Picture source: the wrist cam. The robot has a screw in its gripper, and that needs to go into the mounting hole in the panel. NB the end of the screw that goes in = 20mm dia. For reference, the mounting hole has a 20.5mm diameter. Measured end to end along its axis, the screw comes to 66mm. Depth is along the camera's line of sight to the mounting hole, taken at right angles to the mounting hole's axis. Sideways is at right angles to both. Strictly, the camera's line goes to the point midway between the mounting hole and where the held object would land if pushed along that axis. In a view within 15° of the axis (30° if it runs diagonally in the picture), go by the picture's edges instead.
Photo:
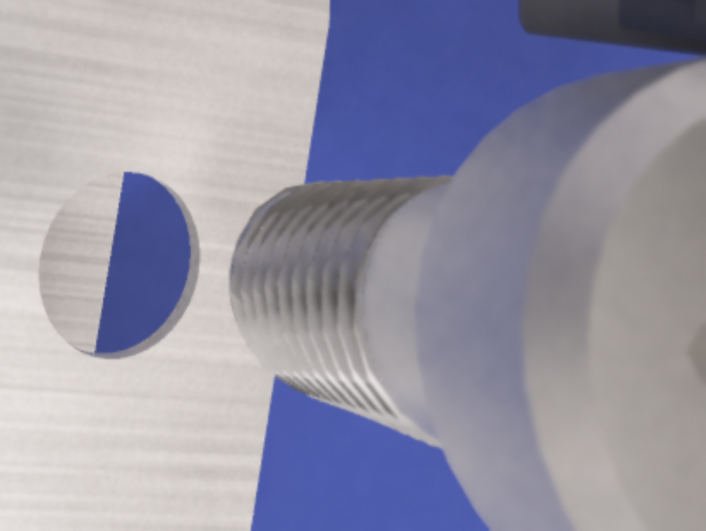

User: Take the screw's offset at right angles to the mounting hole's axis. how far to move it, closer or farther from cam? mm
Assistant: closer, 4 mm
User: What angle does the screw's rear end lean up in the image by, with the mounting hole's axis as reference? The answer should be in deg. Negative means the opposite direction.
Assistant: +5
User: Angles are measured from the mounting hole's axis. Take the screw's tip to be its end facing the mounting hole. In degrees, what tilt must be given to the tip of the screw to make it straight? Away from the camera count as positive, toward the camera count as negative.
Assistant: -23°
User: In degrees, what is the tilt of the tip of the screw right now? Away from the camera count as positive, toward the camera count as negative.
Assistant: +23°
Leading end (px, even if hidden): (328, 289)
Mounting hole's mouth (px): (121, 265)
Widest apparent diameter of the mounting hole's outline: 189 px
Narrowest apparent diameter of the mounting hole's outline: 157 px
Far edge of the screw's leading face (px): (420, 329)
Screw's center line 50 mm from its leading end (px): (664, 345)
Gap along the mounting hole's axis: 25 mm
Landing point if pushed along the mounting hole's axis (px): (172, 222)
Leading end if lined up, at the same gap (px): (270, 342)
